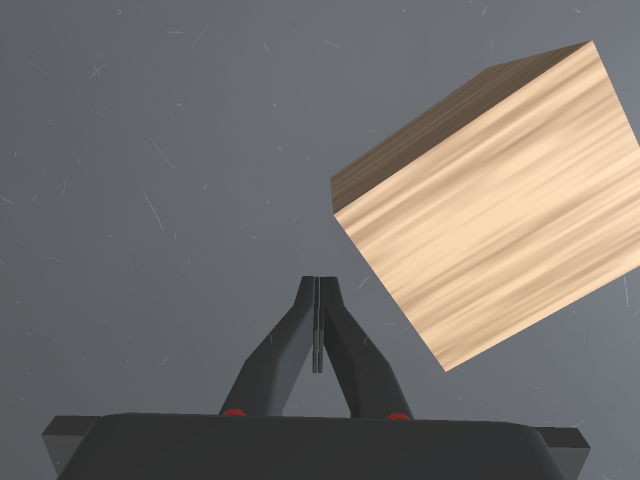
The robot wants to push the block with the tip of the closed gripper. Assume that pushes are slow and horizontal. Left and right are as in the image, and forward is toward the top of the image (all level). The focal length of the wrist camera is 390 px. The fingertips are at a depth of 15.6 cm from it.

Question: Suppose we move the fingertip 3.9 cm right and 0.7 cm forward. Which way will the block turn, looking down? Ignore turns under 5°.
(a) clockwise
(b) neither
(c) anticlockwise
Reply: c

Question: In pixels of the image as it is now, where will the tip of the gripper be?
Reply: (417, 280)

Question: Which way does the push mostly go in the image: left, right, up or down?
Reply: right
